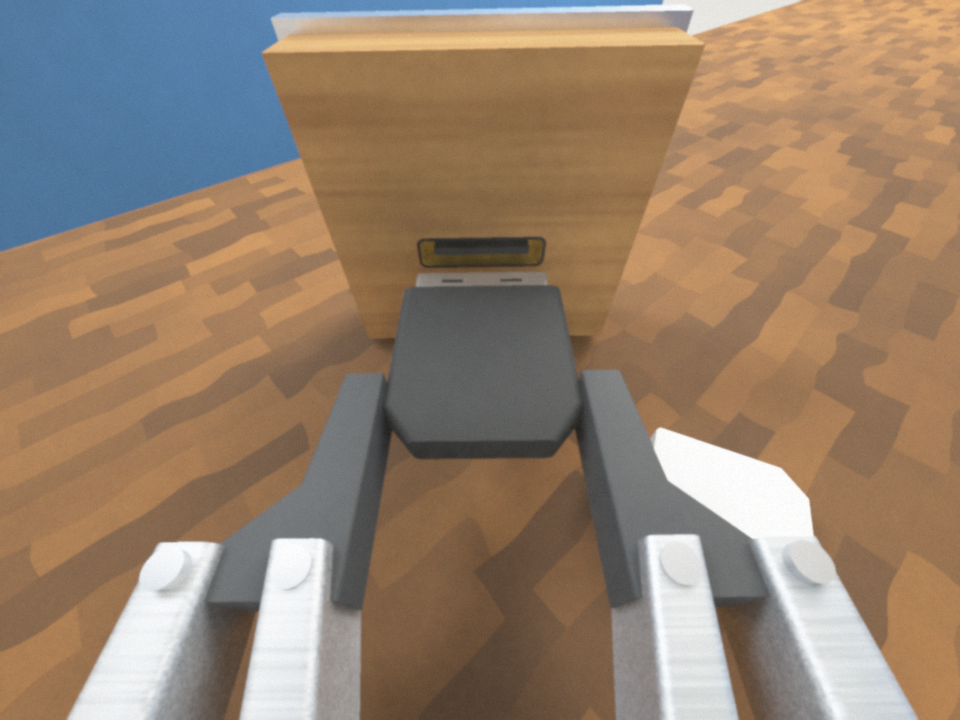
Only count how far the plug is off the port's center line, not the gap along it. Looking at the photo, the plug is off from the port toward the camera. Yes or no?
No
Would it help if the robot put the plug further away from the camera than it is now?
No
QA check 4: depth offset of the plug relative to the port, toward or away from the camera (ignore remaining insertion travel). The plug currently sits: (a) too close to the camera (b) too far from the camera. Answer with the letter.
b
